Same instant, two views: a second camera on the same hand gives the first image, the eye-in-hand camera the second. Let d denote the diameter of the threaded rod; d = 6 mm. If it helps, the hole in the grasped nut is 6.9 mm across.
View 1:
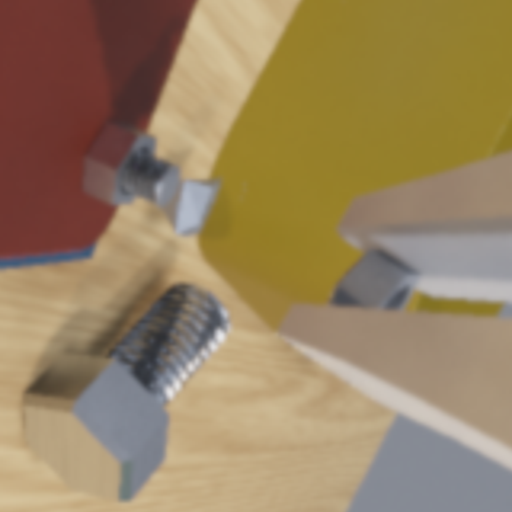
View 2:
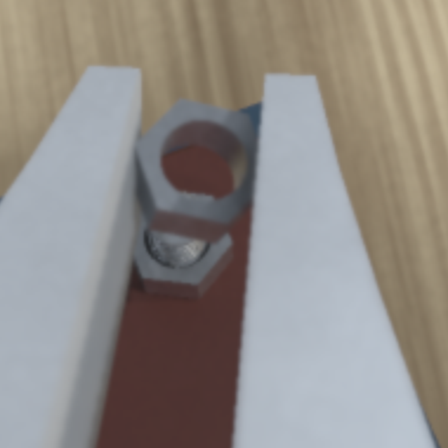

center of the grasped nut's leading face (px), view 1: (351, 282)
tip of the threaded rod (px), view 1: (169, 186)
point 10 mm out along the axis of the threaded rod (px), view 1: (237, 218)
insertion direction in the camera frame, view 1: [-0.78, -0.42, 0.46]
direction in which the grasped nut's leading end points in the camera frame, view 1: [-0.67, -0.58, 0.46]
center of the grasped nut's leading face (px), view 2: (192, 183)
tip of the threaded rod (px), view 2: (175, 218)
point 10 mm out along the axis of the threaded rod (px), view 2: (170, 180)
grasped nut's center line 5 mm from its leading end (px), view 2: (203, 160)
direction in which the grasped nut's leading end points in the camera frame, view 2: [-0.29, 0.43, 0.85]
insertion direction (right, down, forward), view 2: [-0.09, 0.44, 0.89]
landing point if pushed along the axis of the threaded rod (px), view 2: (203, 290)
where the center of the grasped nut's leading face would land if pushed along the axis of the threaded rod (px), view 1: (143, 185)

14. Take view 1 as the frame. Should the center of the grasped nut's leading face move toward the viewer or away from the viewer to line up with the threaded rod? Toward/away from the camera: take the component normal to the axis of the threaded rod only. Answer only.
away

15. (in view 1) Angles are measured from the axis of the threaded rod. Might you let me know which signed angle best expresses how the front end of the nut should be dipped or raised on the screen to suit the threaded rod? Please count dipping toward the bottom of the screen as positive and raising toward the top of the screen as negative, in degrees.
+11°

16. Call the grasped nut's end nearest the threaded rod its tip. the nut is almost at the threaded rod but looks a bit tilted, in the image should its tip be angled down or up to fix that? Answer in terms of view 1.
its tip should be angled down.
